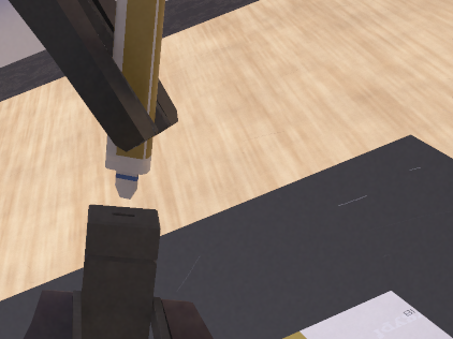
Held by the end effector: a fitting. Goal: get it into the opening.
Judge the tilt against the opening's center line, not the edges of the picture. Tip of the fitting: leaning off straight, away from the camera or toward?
Away
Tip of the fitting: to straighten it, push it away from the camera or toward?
Toward
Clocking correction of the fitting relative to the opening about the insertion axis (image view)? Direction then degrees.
CCW 20 deg
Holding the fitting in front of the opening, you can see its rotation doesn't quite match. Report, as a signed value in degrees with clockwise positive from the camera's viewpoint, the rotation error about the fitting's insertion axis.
+20 degrees
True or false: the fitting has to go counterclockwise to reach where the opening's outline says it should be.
True.
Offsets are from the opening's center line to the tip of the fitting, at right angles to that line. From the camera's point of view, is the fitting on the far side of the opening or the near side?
The near side
